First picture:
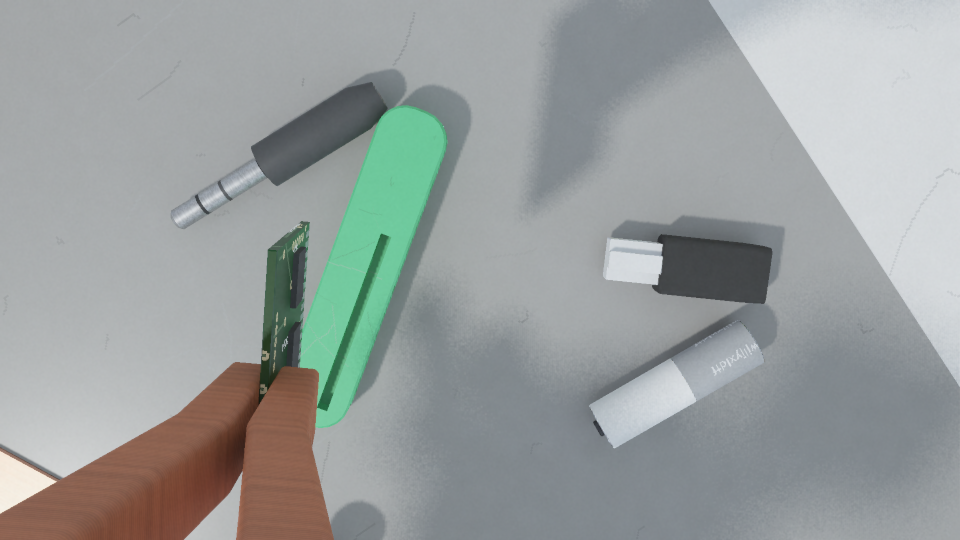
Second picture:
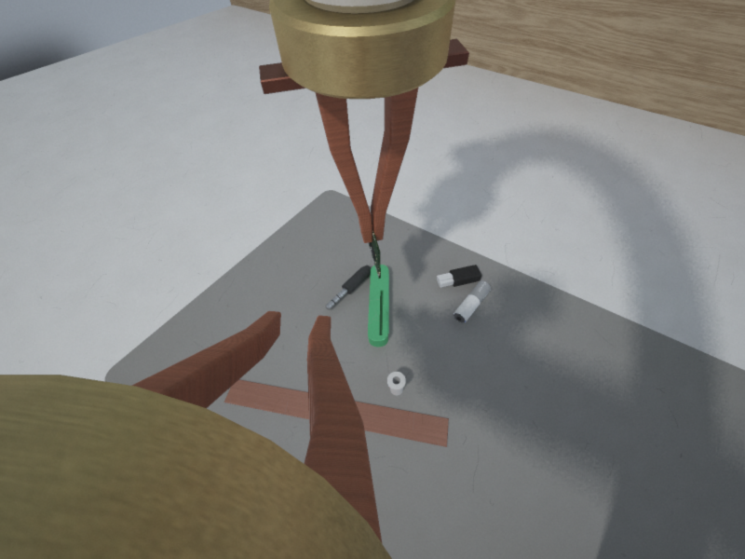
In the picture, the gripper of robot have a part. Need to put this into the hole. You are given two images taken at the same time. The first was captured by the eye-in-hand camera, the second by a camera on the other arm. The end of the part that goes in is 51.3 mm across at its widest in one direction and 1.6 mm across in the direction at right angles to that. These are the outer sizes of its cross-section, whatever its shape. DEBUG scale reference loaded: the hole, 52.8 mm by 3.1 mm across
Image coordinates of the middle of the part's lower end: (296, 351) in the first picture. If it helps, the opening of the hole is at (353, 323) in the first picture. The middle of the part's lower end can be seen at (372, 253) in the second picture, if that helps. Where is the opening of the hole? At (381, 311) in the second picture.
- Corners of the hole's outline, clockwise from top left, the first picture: (380, 233), (391, 237), (327, 411), (316, 407)
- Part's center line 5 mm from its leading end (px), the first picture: (292, 358)
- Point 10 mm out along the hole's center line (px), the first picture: (349, 329)
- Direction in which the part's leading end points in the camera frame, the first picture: [-0.03, -0.18, 0.98]
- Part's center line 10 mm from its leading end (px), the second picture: (371, 245)
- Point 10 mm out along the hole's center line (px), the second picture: (380, 306)
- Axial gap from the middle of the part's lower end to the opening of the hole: 79.6 mm
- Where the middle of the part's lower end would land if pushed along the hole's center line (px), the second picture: (377, 305)
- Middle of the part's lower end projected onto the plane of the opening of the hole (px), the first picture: (349, 295)

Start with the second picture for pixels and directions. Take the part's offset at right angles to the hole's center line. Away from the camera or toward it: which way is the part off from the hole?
away

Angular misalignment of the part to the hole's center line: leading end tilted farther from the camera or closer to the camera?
Farther

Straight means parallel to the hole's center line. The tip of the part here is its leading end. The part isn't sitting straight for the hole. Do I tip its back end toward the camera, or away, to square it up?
Away

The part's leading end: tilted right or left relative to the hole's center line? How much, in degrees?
2.1° left

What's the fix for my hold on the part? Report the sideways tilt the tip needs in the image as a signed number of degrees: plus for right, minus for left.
2.1°

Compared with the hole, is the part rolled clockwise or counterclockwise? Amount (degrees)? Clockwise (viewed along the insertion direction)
15.1° counterclockwise

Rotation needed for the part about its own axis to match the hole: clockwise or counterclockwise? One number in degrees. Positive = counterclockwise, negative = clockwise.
-15.1

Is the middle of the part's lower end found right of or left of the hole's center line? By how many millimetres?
3.1 mm left
